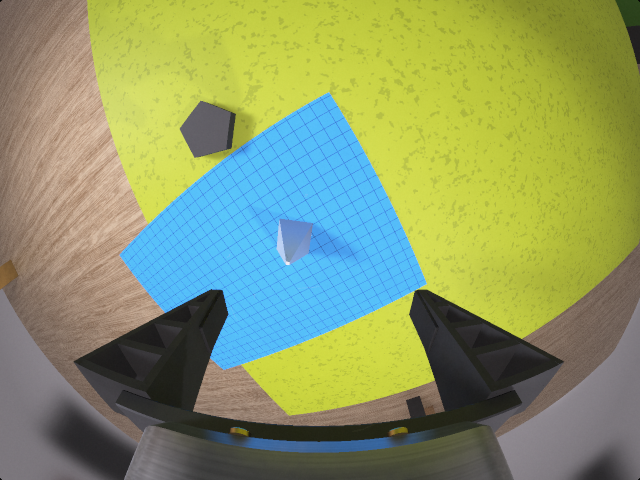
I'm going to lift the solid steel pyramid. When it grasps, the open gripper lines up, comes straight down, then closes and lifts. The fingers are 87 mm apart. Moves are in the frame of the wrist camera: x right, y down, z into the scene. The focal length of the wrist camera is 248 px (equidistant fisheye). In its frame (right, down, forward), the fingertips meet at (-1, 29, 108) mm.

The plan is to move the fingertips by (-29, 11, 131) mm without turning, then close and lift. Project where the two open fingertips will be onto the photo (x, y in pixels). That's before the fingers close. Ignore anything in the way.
(246, 280) and (334, 281)

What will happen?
The fingers miss it, and close on air.
